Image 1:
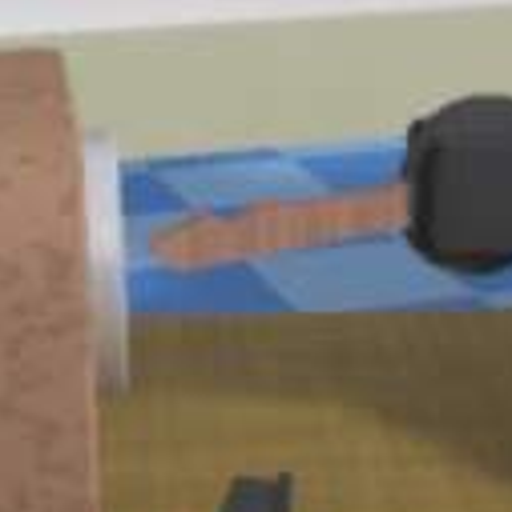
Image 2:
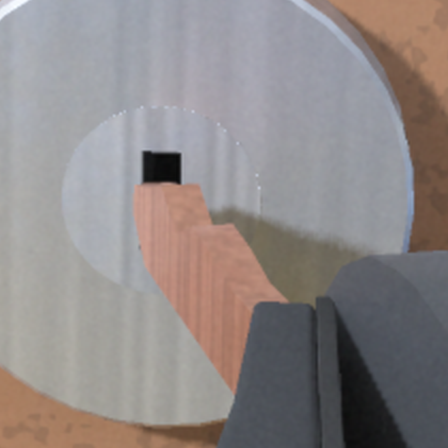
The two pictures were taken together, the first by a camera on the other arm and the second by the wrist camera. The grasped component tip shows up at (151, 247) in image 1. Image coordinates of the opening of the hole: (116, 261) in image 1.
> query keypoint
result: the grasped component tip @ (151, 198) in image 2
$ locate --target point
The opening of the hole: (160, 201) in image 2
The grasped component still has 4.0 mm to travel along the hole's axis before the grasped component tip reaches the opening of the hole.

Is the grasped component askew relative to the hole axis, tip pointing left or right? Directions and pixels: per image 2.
Left
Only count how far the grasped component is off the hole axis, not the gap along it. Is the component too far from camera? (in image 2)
No
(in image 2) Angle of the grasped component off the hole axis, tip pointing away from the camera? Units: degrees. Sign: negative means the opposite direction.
4
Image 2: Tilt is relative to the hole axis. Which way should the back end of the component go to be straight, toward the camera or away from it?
Away from the camera, by 4°.
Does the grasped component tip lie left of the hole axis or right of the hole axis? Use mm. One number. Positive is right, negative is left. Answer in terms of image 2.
-0.6
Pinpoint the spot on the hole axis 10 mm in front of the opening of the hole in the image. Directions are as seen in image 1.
(204, 257)
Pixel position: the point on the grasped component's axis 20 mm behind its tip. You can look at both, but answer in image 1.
(307, 218)
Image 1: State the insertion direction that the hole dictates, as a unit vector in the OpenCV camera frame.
[-0.99, 0.05, -0.12]
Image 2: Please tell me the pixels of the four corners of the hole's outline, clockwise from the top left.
(141, 150), (181, 152), (179, 251), (140, 249)
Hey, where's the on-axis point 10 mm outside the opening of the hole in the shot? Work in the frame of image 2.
(150, 262)
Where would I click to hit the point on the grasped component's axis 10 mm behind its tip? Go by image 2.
(195, 255)
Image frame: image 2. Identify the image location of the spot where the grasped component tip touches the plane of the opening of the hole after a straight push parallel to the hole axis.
(155, 176)
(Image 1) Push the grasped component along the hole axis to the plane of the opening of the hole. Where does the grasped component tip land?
(115, 249)
